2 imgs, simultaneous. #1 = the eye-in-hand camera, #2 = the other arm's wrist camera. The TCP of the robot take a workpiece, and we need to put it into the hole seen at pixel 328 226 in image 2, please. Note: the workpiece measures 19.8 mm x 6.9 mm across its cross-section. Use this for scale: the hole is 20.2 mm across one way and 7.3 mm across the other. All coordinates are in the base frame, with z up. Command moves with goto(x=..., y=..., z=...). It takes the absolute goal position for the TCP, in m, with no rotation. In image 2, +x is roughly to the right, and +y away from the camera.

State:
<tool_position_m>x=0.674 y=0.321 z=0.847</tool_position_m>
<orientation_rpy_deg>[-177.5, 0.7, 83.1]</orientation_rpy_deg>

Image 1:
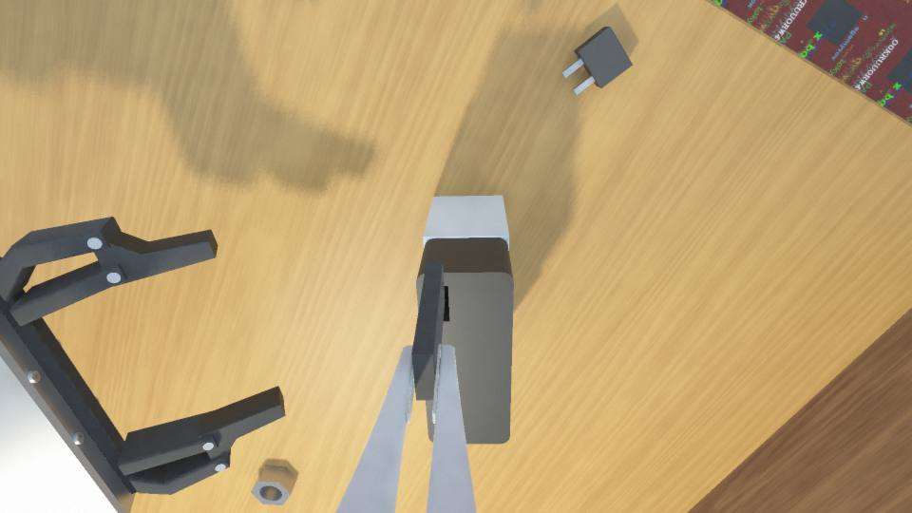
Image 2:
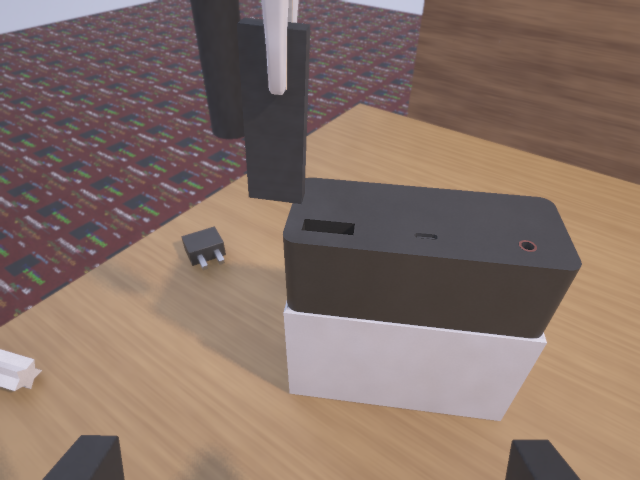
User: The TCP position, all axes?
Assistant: x=0.674 y=0.321 z=0.847
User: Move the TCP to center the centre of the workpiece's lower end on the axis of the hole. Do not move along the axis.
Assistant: goto(x=0.694, y=0.319, z=0.847)
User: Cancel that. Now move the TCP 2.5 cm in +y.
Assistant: goto(x=0.674, y=0.346, z=0.847)
